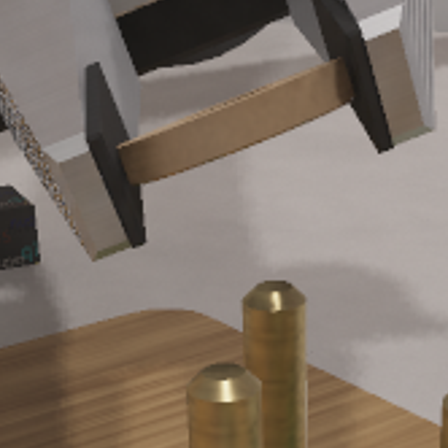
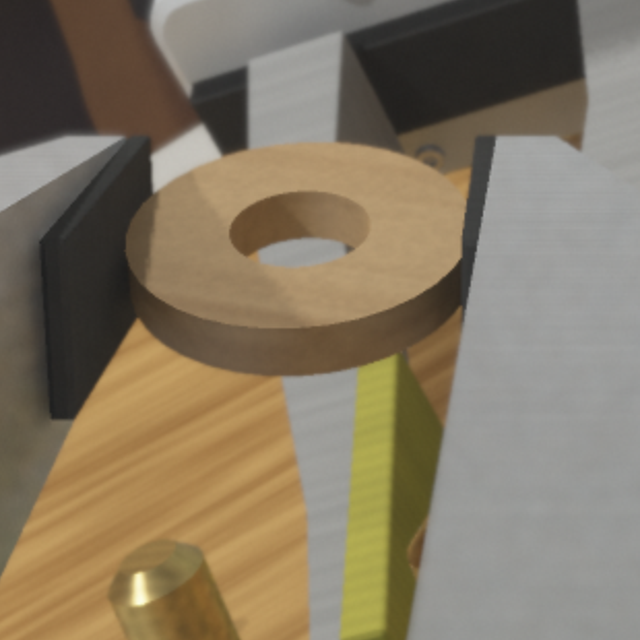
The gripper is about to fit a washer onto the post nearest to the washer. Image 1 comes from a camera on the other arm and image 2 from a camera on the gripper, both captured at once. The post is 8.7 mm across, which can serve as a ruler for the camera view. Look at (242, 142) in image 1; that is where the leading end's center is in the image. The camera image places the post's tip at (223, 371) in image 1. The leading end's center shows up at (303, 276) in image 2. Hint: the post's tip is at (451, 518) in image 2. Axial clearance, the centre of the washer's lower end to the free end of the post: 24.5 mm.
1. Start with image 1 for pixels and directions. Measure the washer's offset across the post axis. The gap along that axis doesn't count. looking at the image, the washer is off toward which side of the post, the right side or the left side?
the right side

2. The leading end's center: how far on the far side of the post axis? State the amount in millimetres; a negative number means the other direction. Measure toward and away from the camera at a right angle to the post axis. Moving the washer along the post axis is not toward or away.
3.4

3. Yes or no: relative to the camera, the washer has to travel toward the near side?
Yes

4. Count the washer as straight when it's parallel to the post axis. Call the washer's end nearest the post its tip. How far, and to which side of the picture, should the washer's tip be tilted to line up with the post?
18° to the left

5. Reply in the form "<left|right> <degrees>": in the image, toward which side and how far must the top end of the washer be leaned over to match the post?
right 18

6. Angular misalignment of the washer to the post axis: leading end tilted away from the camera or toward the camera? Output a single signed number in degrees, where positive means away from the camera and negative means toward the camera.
-10

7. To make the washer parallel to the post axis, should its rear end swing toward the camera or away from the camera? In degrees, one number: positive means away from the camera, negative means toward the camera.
-10
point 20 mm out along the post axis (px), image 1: (216, 195)
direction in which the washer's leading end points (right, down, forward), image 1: [0.35, 0.88, 0.33]
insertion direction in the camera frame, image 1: [0.04, 0.86, 0.51]
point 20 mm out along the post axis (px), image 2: (366, 299)
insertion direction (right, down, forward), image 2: [0.31, 0.91, 0.29]
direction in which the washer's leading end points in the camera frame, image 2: [0.00, 0.88, 0.47]
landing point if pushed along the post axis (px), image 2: (412, 550)
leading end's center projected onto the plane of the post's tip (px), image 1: (247, 359)
